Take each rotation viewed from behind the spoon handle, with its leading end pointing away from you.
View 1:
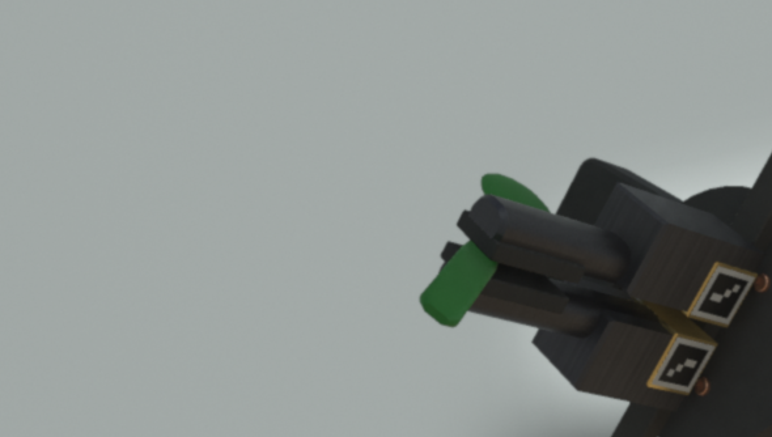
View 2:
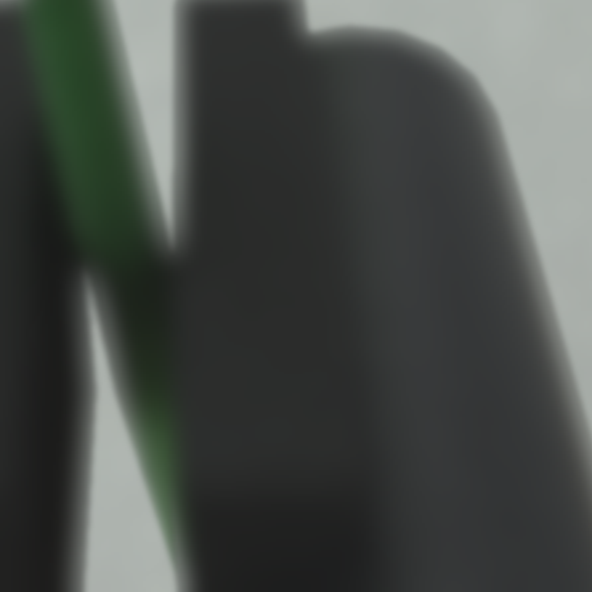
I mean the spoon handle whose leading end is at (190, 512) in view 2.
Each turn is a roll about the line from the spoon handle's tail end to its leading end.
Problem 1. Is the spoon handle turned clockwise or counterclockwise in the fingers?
counterclockwise
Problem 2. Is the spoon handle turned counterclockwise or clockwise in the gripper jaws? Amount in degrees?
11.2° counterclockwise
